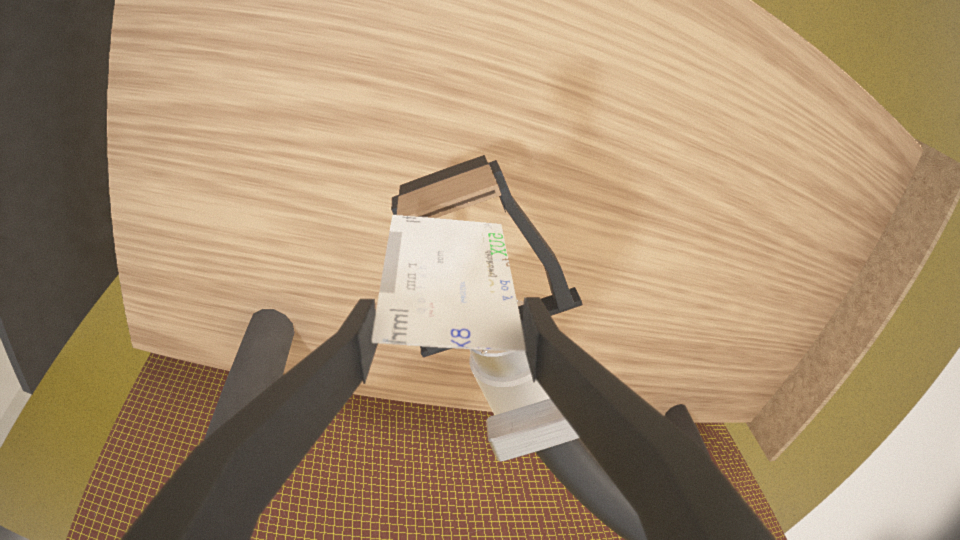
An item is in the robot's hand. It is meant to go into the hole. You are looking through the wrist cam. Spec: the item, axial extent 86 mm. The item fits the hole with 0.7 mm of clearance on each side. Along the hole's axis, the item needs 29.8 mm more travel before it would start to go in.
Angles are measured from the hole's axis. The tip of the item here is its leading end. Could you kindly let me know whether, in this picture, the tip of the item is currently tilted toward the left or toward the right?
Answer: The tip is tilted toward the right.
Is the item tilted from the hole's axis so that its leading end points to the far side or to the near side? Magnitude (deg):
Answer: 5 deg to the near side
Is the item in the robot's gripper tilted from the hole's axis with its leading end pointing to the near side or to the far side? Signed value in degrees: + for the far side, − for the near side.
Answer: -5
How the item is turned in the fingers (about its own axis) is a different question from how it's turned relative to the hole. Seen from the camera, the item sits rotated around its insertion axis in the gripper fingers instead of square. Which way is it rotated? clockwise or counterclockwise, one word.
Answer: clockwise
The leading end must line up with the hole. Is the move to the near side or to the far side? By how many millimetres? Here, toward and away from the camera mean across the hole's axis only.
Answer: 7.0 mm to the far side
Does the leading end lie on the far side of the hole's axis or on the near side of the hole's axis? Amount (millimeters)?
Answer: 7.0 mm to the near side
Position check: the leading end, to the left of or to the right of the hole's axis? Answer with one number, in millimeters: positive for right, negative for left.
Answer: -1.4
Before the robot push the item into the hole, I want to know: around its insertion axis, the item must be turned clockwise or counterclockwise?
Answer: Counterclockwise
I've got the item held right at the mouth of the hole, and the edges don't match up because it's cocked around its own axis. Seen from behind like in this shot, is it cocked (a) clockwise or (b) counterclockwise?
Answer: a
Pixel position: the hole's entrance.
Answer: (448, 207)
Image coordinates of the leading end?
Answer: (447, 219)
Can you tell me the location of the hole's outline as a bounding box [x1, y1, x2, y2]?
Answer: [401, 189, 495, 226]
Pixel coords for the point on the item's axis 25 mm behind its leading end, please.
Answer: (447, 248)
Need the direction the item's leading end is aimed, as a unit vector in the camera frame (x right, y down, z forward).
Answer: [-0.07, -0.60, 0.80]
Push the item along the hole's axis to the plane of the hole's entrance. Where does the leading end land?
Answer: (444, 196)
